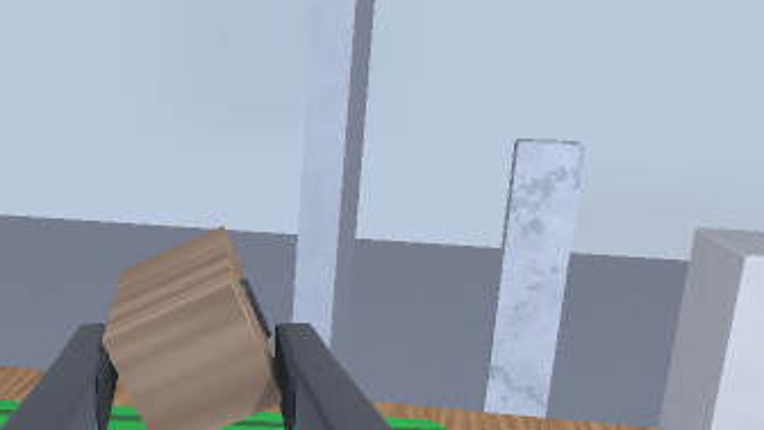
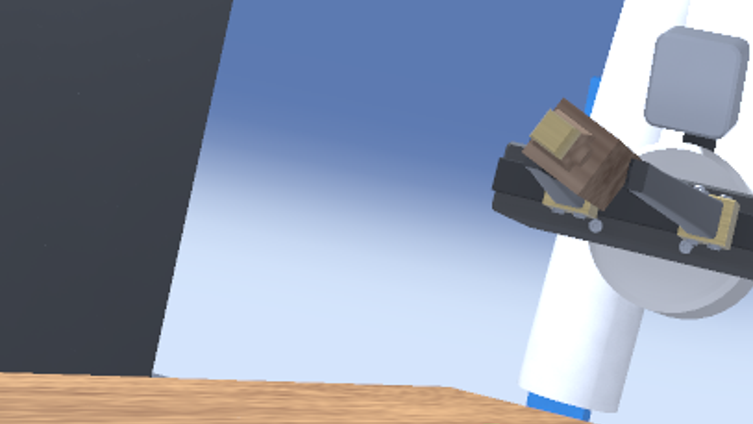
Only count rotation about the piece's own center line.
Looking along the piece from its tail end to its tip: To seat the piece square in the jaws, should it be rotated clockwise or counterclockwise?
Clockwise
